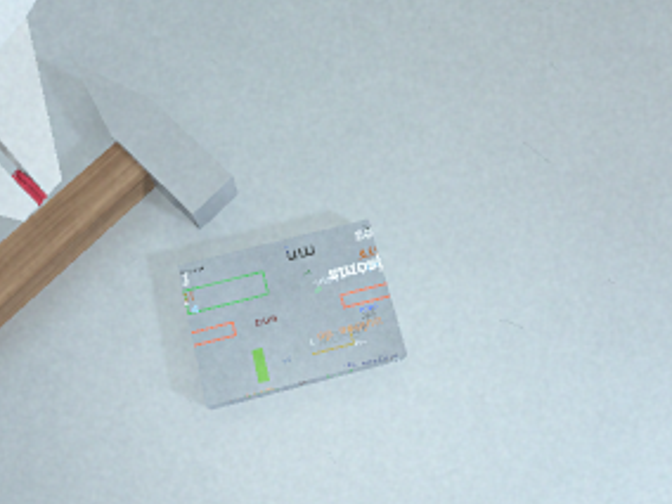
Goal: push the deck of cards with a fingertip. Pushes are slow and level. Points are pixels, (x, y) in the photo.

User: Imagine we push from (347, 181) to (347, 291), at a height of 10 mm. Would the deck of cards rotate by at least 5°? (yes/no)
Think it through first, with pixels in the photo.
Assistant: In the photo, it goes mostly down.
The center of mass is at (290, 312).
The push's line passes right of the center of mass.
Pushing down, right of the center of mass, turns it clockwise.
Answer: yes
